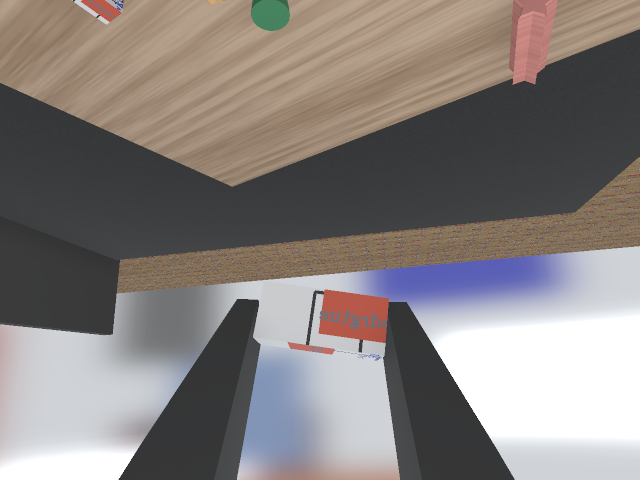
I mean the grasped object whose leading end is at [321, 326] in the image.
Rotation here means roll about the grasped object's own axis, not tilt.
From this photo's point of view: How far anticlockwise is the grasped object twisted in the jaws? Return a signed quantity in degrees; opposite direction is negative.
-7
